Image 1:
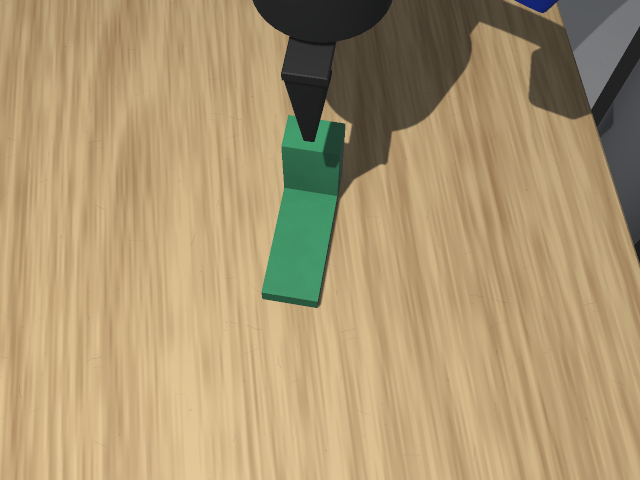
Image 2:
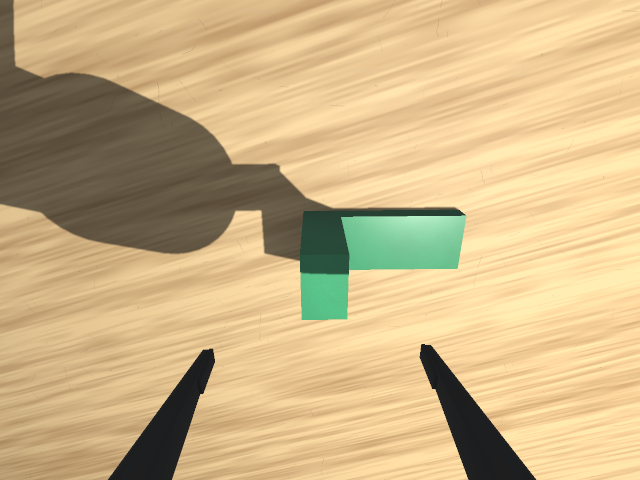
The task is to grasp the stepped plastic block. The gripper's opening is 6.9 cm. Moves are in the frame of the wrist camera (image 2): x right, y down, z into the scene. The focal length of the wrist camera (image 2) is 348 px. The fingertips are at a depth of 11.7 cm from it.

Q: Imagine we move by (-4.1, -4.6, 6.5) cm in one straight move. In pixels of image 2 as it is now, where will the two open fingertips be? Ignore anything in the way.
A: (173, 224) and (305, 222)

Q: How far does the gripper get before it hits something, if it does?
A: About 5.3 cm

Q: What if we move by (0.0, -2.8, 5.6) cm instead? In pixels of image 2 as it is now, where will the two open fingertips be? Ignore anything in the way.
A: (248, 260) and (387, 258)

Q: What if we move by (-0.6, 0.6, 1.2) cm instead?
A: (207, 361) and (393, 357)

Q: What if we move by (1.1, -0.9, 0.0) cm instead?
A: (246, 327) and (452, 323)

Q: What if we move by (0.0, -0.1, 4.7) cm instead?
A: (244, 319) and (391, 316)
